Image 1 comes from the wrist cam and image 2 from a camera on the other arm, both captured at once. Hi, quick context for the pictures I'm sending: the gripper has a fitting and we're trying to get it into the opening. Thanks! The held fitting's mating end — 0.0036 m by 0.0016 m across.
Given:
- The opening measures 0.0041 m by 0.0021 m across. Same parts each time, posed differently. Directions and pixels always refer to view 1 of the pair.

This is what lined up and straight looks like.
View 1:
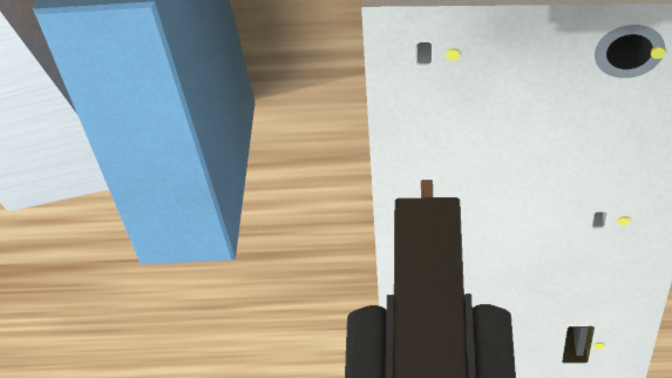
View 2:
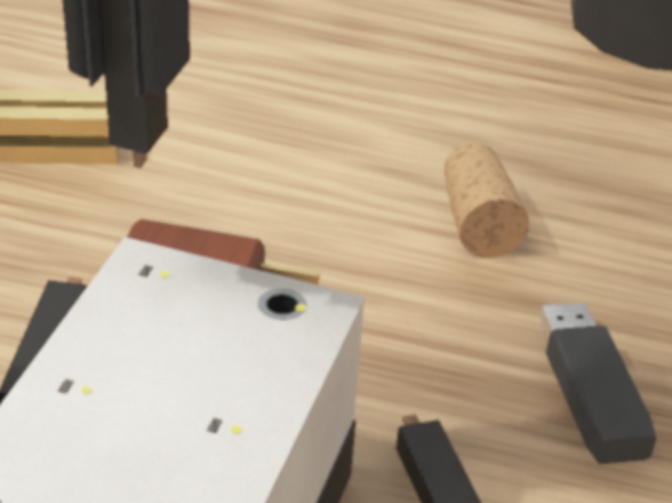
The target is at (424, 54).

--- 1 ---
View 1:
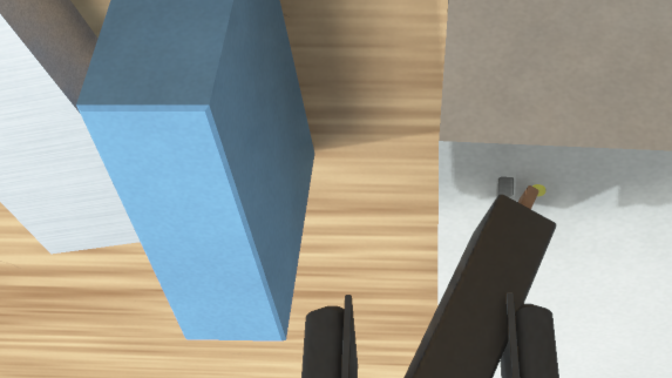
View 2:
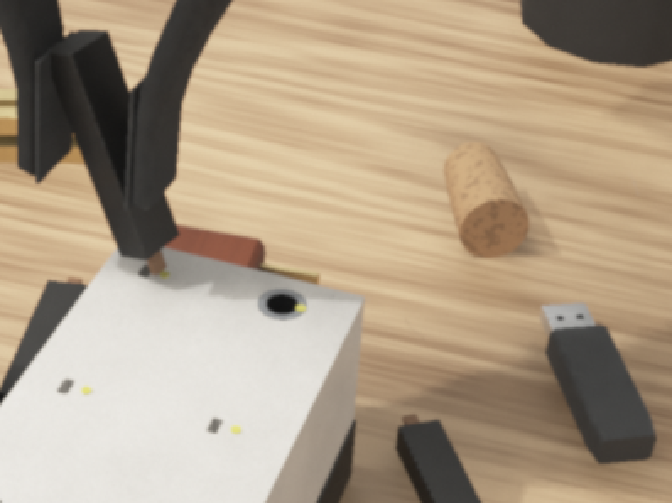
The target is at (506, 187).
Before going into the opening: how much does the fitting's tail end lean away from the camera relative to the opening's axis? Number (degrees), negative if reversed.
-4
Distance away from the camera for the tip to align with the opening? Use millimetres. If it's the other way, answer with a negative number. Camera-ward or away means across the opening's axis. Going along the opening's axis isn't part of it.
-0.3

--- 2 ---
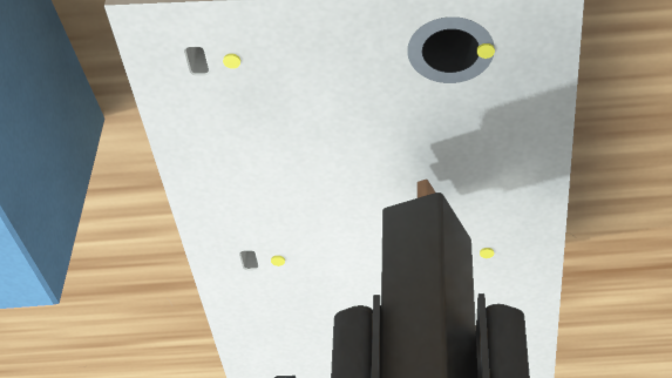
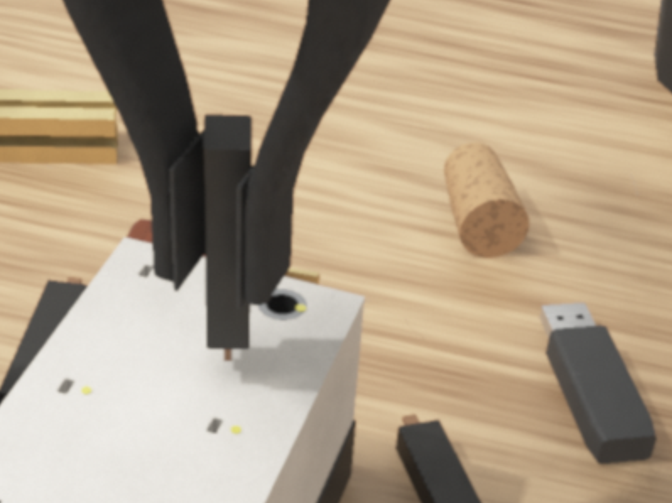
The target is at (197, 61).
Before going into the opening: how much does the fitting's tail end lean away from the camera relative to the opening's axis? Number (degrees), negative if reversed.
0
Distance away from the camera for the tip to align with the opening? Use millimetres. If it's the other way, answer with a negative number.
-16.4

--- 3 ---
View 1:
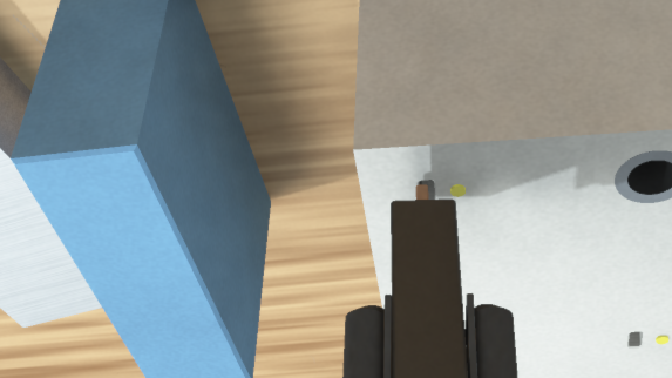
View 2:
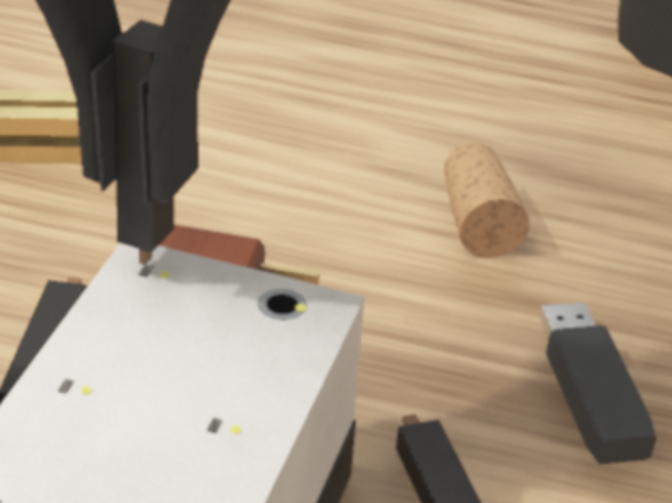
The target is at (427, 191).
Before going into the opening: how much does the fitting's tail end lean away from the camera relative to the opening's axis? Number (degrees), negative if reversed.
-3
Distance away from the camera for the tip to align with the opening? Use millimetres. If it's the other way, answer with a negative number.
1.2
